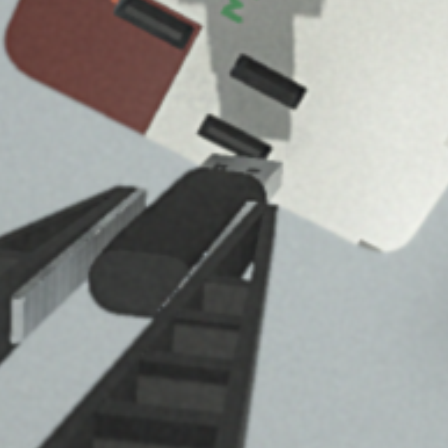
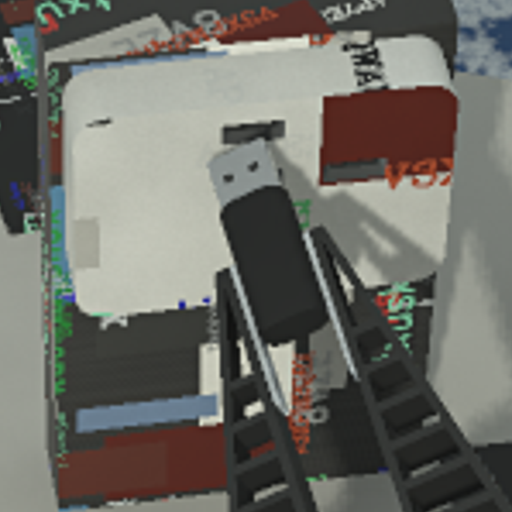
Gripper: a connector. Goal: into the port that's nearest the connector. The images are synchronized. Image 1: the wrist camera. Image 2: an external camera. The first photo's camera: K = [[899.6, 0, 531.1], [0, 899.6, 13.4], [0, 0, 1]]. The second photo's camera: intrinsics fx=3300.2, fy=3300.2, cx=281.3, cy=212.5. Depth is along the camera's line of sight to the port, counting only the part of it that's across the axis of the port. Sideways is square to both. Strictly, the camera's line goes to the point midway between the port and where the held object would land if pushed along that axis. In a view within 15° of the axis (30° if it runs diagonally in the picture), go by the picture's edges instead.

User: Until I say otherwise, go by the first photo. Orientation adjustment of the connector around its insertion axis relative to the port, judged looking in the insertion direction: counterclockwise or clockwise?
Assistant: clockwise

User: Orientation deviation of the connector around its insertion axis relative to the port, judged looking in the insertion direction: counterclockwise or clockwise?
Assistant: counterclockwise

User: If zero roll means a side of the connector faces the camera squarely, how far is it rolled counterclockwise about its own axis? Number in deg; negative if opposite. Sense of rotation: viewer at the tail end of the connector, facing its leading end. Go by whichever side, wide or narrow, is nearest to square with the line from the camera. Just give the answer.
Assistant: 35

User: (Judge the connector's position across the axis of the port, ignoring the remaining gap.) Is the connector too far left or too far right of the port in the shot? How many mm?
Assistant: Right, 4 mm

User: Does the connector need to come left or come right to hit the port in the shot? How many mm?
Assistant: Left, 4 mm

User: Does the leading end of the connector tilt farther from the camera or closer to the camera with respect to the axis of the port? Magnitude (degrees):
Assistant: Farther, 10°

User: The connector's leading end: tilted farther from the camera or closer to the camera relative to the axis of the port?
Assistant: Farther
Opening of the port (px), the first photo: (235, 140)
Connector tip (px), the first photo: (247, 169)
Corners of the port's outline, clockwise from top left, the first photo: (207, 112), (274, 146), (261, 168), (195, 134)
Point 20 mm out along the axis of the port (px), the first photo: (193, 206)
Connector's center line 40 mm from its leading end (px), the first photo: (145, 282)
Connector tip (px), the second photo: (237, 154)
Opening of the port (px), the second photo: (253, 132)
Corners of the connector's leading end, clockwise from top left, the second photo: (205, 162), (261, 136), (269, 147), (213, 172)
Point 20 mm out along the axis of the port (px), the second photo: (272, 204)
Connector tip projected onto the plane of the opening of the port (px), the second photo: (232, 134)
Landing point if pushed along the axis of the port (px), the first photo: (257, 152)
